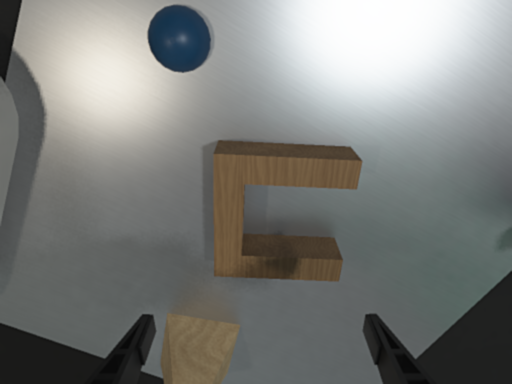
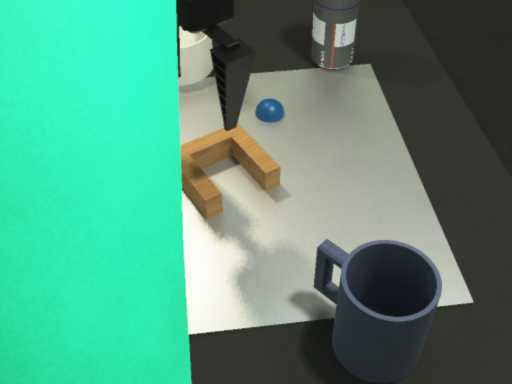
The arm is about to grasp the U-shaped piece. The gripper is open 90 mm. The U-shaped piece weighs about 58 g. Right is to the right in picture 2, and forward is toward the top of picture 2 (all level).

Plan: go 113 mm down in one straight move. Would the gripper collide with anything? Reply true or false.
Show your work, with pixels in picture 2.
Path of the gripper's tip: (201, 101) to (209, 187)
Height above the table: 93 mm to -20 mm
After 94 mm, a finger hits the table at (237, 197).
Answer: true
